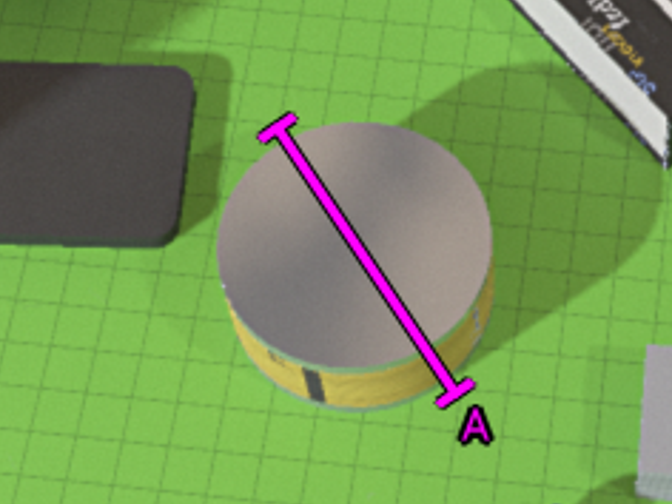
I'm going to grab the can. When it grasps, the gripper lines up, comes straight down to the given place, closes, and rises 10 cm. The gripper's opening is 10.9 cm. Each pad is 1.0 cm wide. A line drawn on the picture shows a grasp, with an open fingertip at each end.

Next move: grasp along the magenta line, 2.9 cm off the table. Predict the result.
It's held firmly, and lifts cleanly.
